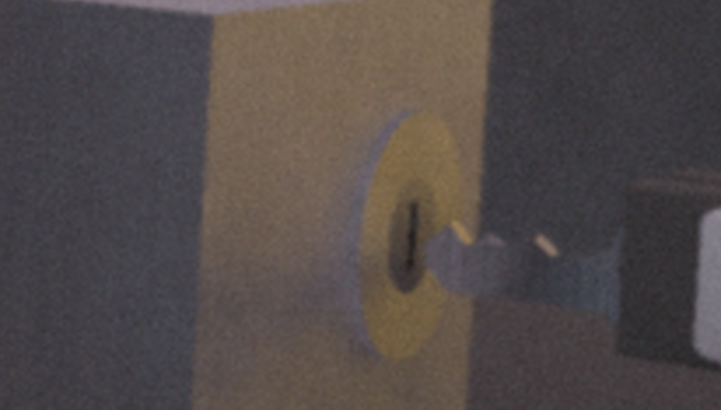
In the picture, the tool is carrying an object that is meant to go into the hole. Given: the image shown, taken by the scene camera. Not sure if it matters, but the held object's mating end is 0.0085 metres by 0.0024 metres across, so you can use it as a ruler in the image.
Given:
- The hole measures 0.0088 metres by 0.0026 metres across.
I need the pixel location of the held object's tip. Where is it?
(428, 252)
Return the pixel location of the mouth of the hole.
(412, 235)
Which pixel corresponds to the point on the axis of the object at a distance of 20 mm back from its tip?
(584, 272)
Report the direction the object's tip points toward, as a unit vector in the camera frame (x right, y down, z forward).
[-0.92, -0.07, 0.39]
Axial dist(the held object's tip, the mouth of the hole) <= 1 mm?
No
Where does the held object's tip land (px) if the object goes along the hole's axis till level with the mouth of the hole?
(406, 249)
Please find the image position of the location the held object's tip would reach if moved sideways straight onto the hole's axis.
(434, 238)
